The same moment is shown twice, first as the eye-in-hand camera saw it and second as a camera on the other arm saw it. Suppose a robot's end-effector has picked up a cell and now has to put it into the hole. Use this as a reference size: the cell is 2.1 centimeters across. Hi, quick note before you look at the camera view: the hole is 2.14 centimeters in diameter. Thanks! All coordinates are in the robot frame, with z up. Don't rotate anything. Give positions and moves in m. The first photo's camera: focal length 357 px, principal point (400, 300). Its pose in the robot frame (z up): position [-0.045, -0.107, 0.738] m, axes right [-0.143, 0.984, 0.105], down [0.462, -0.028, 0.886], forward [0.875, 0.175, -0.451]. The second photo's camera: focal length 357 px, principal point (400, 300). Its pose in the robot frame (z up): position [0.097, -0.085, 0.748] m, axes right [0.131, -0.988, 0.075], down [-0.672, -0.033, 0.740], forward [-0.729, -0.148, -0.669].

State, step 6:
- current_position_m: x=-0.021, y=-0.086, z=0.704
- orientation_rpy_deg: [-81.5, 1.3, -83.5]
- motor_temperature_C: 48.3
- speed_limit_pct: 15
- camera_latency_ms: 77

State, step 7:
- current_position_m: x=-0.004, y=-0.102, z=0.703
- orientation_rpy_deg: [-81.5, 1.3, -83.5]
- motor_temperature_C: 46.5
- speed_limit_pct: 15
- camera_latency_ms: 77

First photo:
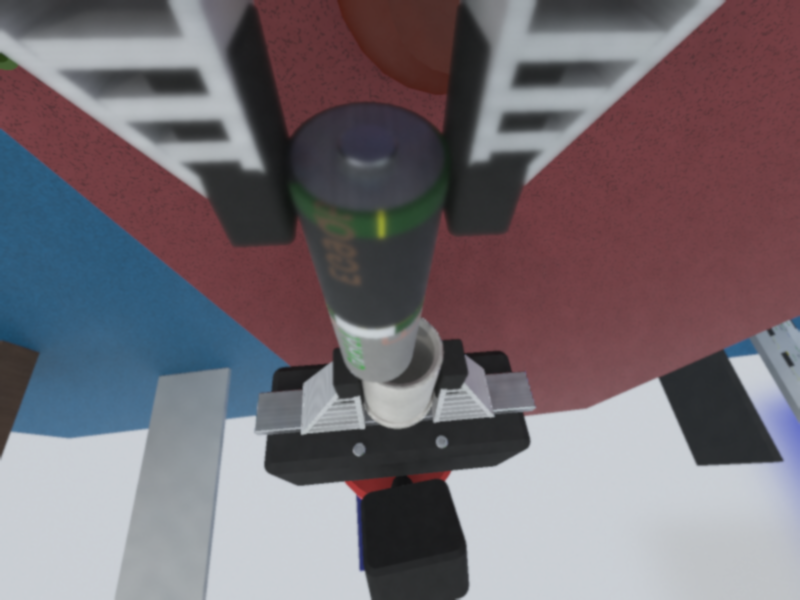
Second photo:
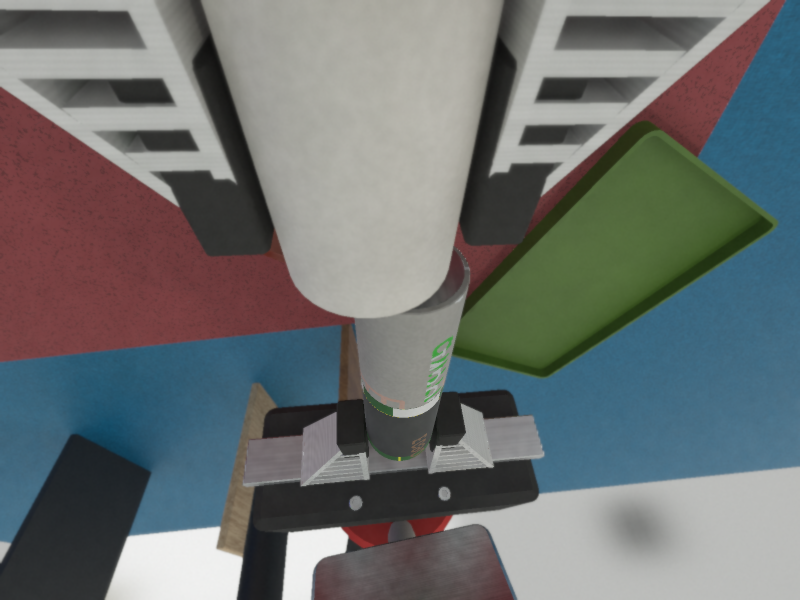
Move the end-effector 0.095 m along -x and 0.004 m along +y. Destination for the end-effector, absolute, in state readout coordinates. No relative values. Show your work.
Now at x=-0.004, y=-0.102, z=0.703
Move by x=-0.095, y=0.004, z=0.000
x: -0.004 - 0.095 = -0.099
y: -0.102 + 0.004 = -0.098
z: 0.703 + 0.000 = 0.703
So: x=-0.099, y=-0.098, z=0.703
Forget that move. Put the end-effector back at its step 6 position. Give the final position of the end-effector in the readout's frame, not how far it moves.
x=-0.021, y=-0.086, z=0.704
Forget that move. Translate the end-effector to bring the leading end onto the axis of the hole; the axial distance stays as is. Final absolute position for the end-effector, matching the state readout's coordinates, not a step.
x=-0.005, y=-0.095, z=0.702
